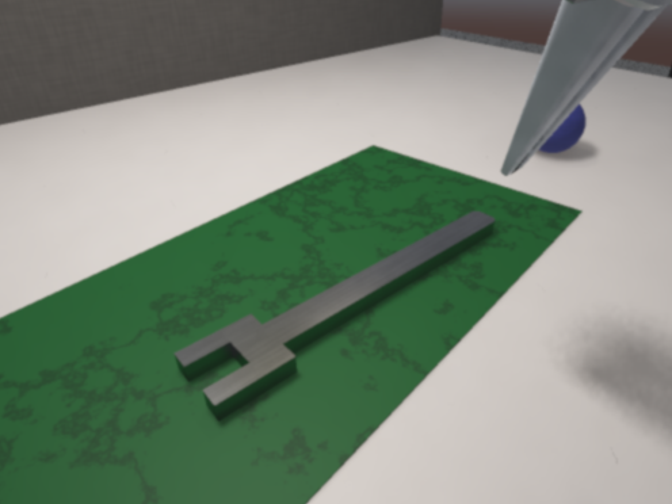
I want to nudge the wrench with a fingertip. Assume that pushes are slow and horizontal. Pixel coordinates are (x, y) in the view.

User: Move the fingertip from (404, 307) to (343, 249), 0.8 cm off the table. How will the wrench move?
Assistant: It slides, and turns counterclockwise by about 25° (seen from above).
